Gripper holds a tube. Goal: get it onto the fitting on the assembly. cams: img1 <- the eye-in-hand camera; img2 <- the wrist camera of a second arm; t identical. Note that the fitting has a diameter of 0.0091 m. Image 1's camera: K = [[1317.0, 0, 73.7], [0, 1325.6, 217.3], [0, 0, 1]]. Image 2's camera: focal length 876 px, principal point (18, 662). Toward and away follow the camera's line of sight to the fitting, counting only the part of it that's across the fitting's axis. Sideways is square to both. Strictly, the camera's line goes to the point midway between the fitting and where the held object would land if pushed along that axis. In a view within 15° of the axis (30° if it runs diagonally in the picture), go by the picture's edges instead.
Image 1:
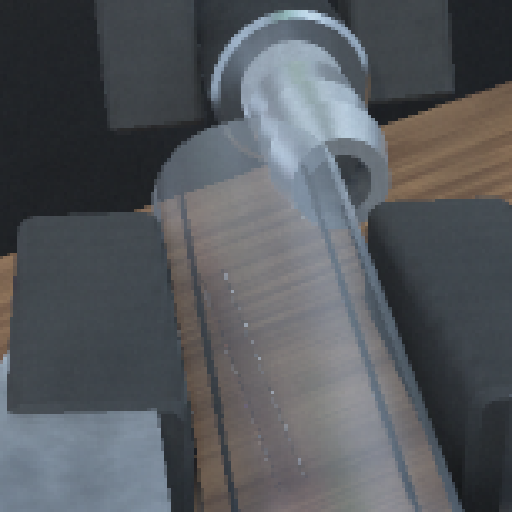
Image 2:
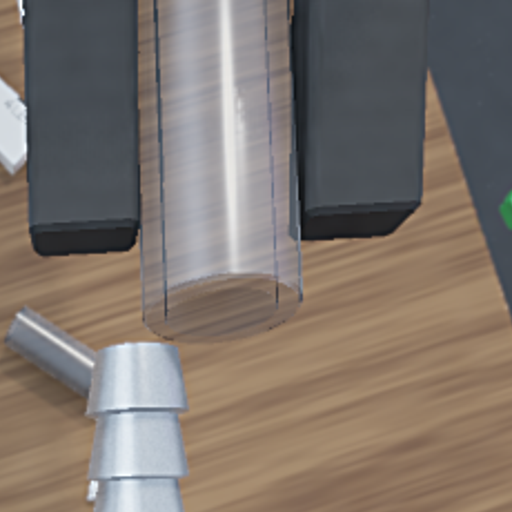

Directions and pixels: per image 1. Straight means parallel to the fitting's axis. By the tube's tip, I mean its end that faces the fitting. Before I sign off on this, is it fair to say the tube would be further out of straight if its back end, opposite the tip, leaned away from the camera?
Yes

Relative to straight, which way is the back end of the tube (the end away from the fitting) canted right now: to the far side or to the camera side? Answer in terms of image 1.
Far side

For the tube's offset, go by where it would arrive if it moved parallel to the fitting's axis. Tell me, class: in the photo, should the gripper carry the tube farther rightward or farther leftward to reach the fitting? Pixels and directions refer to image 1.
It should carry it farther rightward.

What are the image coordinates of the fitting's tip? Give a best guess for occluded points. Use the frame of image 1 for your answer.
(340, 184)

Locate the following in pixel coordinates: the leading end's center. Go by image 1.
(246, 199)

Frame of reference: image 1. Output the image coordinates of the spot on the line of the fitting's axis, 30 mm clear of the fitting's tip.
(453, 398)

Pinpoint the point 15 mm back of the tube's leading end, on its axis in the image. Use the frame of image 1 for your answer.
(279, 335)

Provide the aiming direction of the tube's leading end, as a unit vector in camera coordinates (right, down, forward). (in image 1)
[-0.03, -0.56, 0.83]

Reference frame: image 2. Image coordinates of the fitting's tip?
(136, 351)

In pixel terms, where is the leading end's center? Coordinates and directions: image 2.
(221, 313)

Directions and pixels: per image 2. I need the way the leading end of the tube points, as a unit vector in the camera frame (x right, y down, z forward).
[0.03, 1.00, -0.04]

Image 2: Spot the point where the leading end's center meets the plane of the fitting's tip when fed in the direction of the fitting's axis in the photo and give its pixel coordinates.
(220, 346)

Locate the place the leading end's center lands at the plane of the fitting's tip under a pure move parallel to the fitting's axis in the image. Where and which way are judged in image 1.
(241, 185)
